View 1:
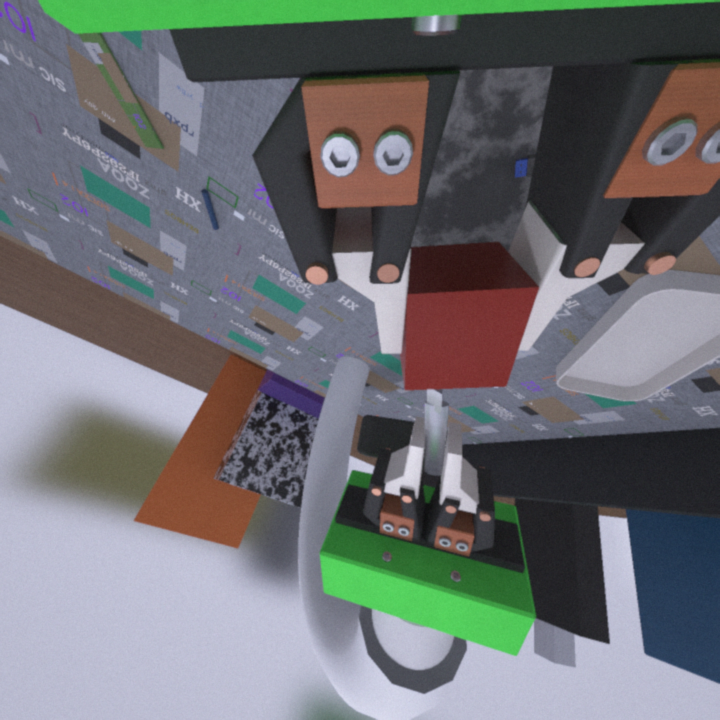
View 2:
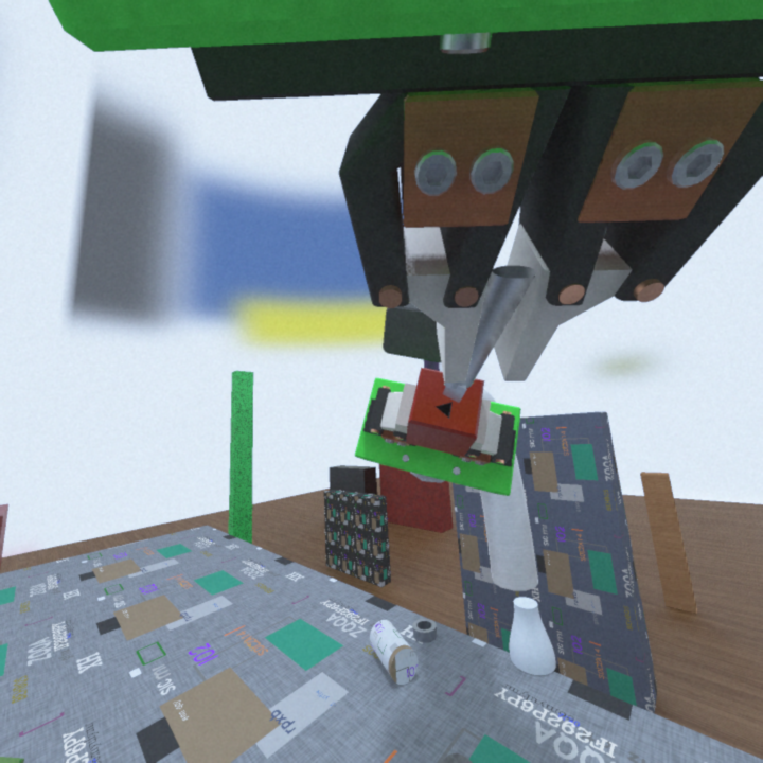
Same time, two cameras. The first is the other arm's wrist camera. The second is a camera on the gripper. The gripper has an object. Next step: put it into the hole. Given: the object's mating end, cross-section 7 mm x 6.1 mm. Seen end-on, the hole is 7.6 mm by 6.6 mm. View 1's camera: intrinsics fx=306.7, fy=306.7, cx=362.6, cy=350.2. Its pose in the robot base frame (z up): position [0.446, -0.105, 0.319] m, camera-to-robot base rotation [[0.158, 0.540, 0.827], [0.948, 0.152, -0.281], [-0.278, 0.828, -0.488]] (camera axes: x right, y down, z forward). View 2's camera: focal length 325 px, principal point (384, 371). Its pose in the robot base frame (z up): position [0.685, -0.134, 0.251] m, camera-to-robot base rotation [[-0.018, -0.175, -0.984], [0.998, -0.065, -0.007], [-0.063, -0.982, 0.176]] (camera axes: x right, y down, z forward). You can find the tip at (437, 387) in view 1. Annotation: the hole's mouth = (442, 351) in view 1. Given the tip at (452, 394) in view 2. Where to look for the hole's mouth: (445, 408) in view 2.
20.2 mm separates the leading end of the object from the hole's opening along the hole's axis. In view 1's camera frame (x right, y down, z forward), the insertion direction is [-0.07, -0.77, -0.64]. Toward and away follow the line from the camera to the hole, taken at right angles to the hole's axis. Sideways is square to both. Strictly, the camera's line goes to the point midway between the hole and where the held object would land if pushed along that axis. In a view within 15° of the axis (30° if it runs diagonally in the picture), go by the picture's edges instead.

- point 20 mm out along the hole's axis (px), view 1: (437, 390)
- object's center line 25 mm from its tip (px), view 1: (435, 426)
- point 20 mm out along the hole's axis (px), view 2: (452, 390)
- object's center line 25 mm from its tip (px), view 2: (468, 363)
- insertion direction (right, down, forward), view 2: [0.04, 0.46, 0.88]
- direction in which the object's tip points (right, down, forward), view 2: [-0.02, 0.46, 0.89]
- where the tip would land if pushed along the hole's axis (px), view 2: (445, 412)
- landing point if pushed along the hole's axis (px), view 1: (442, 348)

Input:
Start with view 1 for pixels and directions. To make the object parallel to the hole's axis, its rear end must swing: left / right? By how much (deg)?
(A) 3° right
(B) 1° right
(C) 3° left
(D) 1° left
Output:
C

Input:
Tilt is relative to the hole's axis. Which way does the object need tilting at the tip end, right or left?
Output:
Right

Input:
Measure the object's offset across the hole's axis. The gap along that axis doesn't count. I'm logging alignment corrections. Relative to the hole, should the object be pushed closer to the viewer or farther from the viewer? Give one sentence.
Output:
It should be pushed closer to the viewer.

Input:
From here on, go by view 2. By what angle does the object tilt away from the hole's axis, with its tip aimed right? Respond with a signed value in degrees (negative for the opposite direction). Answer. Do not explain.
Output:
-3

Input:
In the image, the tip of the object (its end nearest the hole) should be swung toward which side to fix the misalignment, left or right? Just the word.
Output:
right
